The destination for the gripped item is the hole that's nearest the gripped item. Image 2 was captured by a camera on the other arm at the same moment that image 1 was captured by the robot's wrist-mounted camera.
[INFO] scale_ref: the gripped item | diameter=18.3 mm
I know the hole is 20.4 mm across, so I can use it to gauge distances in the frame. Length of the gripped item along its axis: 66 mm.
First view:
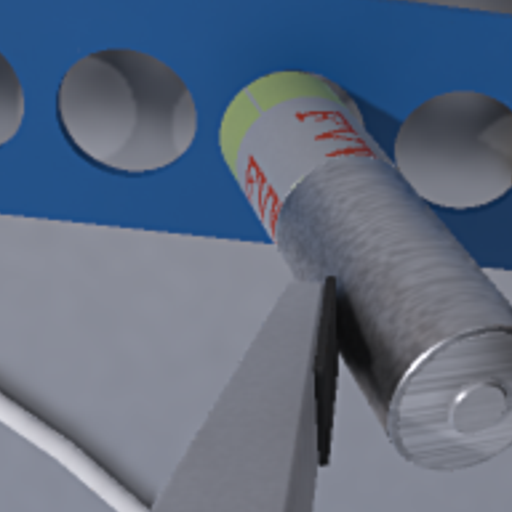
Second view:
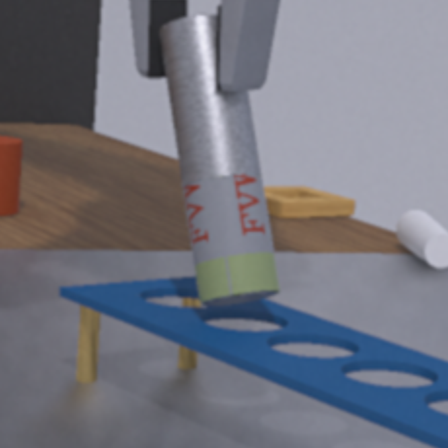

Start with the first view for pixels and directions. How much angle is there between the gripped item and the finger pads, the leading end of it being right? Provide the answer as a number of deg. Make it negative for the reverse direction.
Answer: -22
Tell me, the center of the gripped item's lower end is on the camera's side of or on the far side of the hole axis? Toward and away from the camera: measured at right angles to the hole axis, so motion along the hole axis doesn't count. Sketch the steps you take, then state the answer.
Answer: The first view: leading end at (282, 130), hole at (296, 135)
The second view: leading end at (240, 299), hole at (244, 319)
Let g be the gap along the axis, d the offset away from the first view's camera, and s the offset to the right in the first view
s ≈ -2.1 mm
In the first view it looks -0.3 mm out along the axis: 0.41 g + 0.91 d + 0.01 s = -0.3
In the second view it looks 4.6 mm out along the axis: 0.97 g + 0.12 d + 0.19 s = 4.6
Solving: g = 5.5 mm, d = -2.8 mm
Answer: Camera's side
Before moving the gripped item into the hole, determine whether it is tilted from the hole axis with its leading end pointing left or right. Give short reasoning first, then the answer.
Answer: Leading end at (282, 130)
50 mm back along its center line: (416, 320)
If it were straight, that would be at (238, 315)
The difference has a component of 176.8 px right
At about 9.27 px/mm, that's 176.8 / 9.27 = 19.1 mm
Its tail end leans asin(19.1 / 50) = 22° that way, so its leading end points left
Answer: Left
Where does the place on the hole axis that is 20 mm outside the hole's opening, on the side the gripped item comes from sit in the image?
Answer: (283, 194)
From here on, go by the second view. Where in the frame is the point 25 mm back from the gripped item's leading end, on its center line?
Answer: (224, 192)
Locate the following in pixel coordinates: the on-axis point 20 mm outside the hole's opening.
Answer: (250, 234)
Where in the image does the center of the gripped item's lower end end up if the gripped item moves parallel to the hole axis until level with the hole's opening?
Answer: (238, 322)
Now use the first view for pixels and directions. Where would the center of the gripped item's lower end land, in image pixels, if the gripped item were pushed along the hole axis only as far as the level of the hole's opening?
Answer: (285, 115)
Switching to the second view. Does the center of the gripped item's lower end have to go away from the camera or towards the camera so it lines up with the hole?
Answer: Away
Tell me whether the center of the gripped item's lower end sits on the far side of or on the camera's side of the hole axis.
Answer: Camera's side
